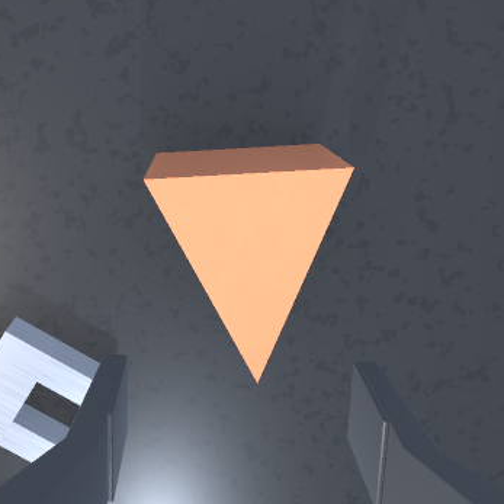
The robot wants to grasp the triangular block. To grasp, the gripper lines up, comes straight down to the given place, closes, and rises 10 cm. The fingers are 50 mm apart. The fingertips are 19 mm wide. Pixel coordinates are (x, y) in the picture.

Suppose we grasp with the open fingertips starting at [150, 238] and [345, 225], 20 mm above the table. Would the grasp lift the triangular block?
Yes
